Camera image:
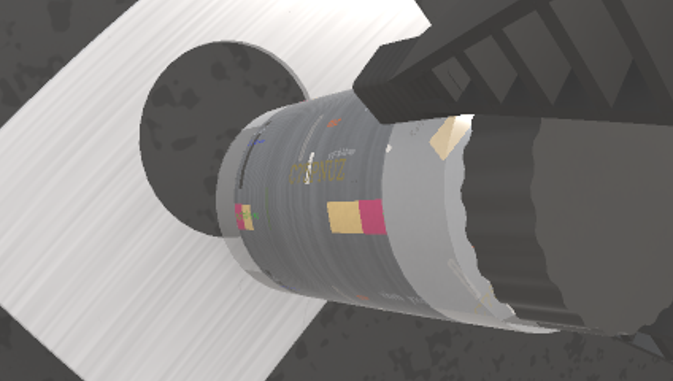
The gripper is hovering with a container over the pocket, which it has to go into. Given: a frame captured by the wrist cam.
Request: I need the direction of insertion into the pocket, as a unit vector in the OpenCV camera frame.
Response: [-0.66, -0.03, 0.75]
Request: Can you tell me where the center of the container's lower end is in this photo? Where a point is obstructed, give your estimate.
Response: [297, 199]
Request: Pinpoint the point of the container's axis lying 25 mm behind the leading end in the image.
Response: [358, 197]
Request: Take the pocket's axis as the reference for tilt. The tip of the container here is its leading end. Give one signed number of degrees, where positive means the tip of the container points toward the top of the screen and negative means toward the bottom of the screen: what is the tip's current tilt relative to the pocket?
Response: -2
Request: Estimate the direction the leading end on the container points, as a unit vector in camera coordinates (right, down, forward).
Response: [-0.67, 0.00, 0.74]
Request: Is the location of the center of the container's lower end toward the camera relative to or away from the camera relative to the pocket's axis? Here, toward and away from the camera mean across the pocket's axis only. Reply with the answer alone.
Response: away
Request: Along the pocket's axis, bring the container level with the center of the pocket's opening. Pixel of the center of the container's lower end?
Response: [294, 199]
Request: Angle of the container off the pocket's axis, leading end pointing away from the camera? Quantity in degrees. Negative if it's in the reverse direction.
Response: -1
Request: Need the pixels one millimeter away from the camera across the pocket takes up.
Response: 4.1
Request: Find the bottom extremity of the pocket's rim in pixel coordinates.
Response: [239, 237]
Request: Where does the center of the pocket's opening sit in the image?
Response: [233, 138]
